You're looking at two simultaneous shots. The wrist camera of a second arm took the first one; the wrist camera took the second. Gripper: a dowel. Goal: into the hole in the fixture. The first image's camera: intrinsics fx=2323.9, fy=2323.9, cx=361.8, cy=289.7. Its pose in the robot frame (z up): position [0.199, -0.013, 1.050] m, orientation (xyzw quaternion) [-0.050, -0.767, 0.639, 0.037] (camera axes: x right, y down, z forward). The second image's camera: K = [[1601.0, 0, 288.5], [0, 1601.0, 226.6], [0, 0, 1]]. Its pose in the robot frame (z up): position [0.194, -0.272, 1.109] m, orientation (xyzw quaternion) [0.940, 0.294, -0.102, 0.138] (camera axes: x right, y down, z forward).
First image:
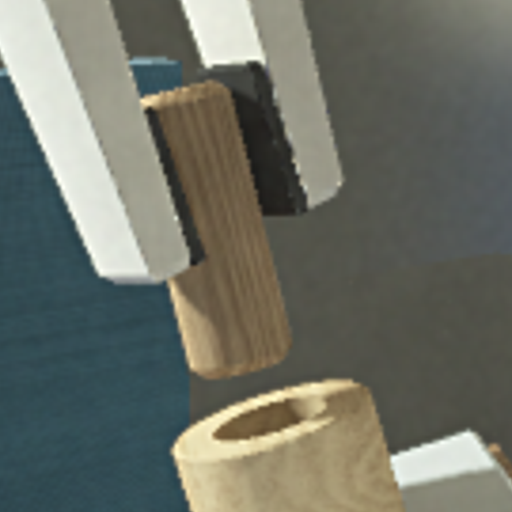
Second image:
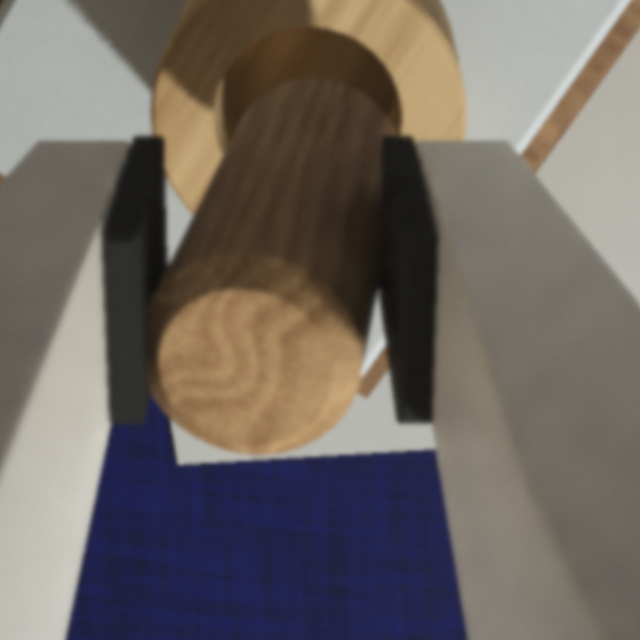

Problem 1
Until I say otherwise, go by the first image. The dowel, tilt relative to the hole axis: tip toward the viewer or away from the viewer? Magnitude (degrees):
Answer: 5° toward

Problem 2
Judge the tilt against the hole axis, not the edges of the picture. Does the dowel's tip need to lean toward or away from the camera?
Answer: It needs to lean away from the camera.

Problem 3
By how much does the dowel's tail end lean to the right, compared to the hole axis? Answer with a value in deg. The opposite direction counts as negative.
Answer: 3
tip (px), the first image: (244, 367)
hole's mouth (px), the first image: (270, 418)
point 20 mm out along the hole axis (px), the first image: (226, 273)
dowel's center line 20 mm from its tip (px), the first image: (207, 218)
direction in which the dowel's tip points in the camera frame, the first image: [0.23, 0.97, 0.12]
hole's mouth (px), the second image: (307, 118)
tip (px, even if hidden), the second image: (318, 154)
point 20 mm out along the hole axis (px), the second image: (299, 198)
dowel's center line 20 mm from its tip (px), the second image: (284, 254)
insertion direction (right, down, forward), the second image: [0.04, -0.35, 0.94]
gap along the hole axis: 7.5 mm
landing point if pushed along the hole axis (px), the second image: (321, 126)
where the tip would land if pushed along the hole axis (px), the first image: (261, 421)

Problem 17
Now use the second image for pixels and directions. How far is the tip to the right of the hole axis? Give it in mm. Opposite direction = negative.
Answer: 1.2

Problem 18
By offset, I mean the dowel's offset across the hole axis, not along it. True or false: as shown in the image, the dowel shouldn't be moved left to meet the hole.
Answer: False
